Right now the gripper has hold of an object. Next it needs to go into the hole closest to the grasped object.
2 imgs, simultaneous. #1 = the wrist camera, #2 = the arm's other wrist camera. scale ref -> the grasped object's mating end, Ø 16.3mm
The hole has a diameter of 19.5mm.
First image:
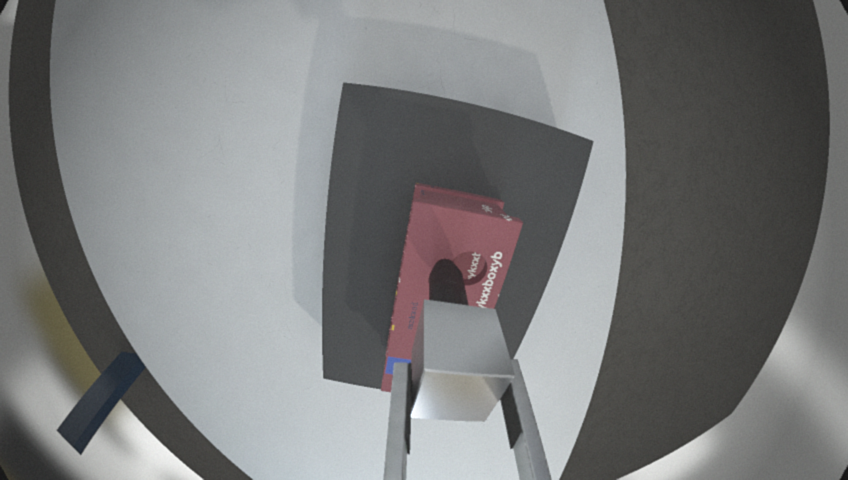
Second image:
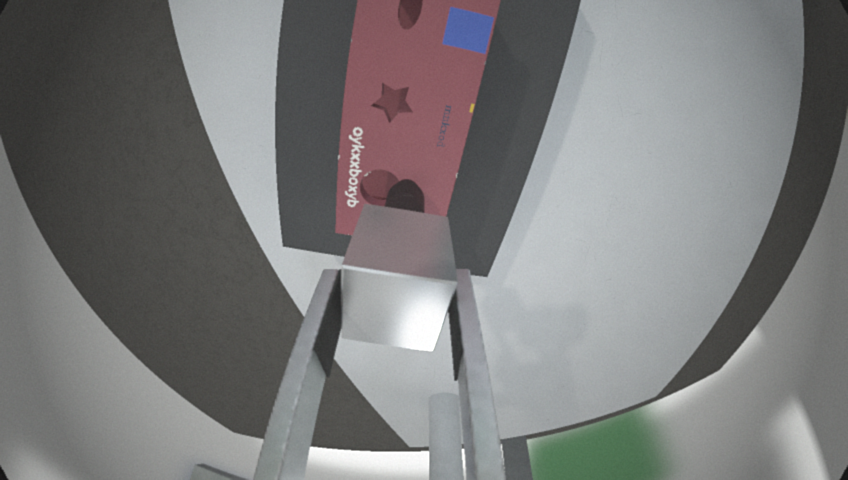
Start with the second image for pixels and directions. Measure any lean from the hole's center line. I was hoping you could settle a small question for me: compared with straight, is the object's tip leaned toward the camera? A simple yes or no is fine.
No
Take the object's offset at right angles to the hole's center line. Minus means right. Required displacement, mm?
12 mm
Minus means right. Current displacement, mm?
-12 mm
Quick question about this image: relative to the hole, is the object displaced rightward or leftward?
It's displaced rightward.
